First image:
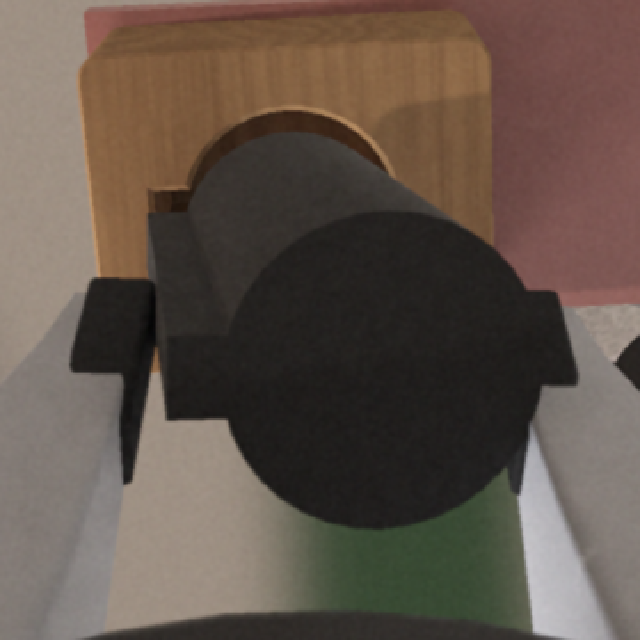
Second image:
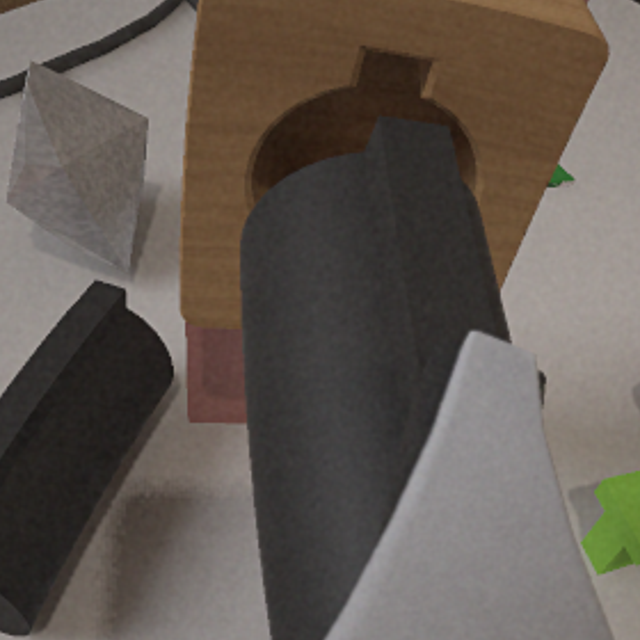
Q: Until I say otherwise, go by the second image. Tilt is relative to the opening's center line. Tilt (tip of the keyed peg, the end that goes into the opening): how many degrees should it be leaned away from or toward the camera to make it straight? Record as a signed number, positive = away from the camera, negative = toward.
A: 10°

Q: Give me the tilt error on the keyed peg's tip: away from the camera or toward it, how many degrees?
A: Toward the camera, 10°

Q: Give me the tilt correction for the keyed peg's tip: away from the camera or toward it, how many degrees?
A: Away from the camera, 10°

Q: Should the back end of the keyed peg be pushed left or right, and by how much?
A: Left, 6°

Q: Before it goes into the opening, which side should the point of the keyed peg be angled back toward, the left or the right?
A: It should be angled back toward the right.

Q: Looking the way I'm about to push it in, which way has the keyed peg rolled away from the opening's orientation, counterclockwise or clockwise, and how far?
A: Clockwise, 5°.
